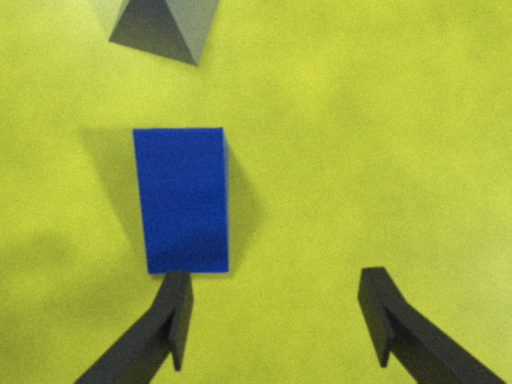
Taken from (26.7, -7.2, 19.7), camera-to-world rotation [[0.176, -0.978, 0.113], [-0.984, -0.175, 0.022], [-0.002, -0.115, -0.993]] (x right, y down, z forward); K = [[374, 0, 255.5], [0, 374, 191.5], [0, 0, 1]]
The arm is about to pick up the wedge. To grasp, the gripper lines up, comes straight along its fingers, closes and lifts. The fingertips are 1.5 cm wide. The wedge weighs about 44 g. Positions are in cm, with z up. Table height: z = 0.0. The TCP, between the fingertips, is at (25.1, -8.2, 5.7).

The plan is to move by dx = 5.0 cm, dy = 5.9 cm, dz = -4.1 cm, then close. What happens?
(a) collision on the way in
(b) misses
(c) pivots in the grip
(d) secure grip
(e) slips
d

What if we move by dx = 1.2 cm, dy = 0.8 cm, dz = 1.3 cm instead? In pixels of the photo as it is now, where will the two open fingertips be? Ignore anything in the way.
(169, 250) and (350, 246)

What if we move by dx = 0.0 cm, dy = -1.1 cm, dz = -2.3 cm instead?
(226, 282) and (369, 280)

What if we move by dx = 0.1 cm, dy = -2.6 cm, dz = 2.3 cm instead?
(264, 307) and (464, 304)

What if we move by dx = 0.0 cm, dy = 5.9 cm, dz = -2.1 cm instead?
(64, 254) and (208, 251)
